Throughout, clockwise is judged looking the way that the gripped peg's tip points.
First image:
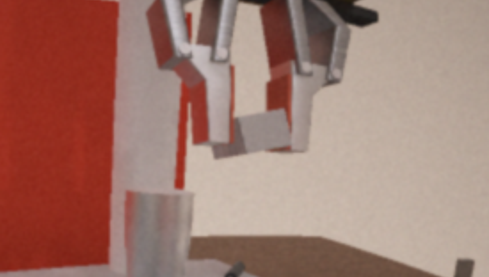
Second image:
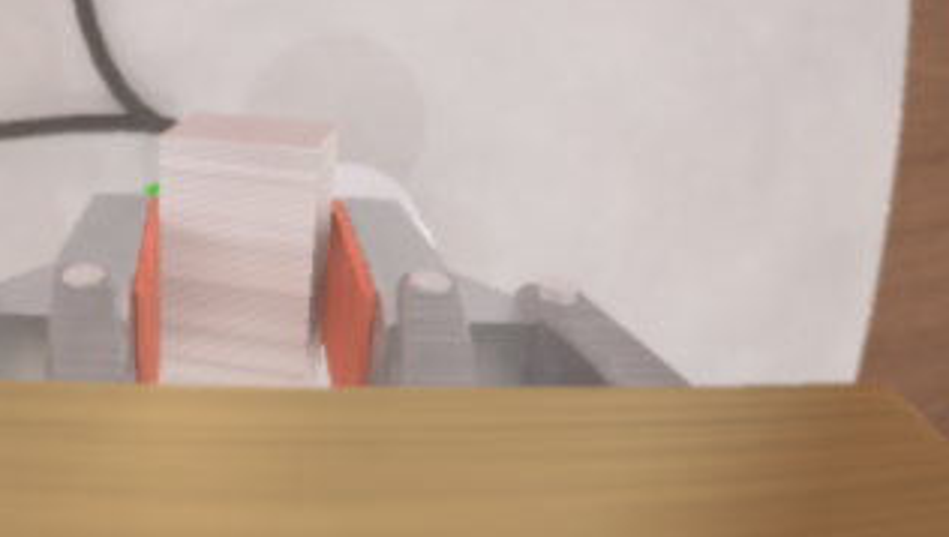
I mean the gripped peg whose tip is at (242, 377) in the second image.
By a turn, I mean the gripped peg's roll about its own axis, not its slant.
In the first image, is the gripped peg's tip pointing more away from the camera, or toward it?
Toward

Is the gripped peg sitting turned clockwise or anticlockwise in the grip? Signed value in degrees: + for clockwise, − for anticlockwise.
16.1
